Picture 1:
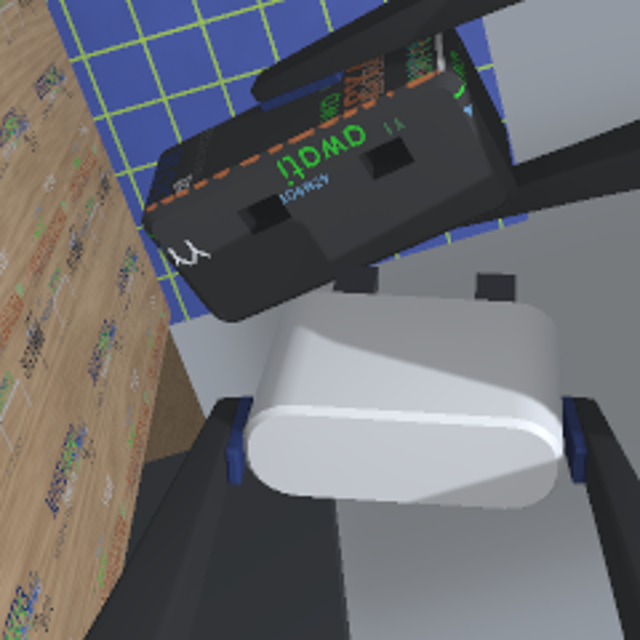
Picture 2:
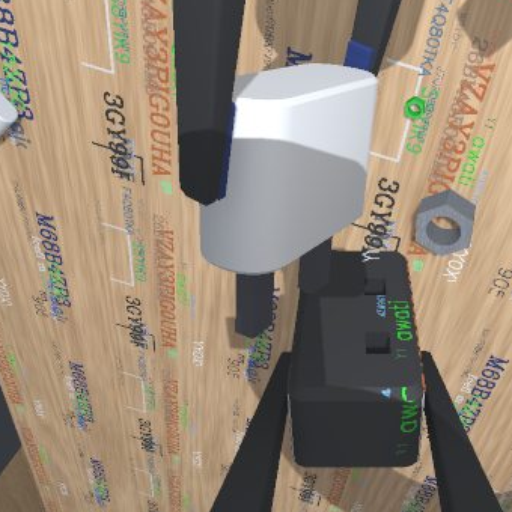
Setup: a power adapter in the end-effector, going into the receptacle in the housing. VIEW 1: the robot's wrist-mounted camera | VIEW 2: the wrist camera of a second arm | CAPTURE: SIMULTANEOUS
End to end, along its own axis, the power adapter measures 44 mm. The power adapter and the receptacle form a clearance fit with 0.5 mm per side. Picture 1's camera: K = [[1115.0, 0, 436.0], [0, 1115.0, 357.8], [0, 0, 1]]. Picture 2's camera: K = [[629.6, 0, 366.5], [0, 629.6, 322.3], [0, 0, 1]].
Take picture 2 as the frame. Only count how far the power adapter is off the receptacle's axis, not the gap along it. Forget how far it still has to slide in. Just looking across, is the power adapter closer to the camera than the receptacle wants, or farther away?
closer
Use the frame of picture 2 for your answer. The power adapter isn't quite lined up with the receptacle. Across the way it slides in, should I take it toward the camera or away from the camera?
away
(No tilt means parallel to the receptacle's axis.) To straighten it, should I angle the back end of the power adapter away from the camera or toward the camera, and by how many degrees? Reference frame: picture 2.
Toward the camera, 3.8 degrees
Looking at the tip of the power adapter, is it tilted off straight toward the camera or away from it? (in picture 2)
Toward
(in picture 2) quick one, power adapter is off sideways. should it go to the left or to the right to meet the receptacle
to the right
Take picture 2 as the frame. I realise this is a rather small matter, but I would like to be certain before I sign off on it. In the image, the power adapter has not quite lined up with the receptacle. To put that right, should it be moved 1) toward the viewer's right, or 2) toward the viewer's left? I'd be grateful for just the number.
1
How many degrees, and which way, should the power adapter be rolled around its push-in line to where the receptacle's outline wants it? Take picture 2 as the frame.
27.3° counterclockwise.
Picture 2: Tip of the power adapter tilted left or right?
Left
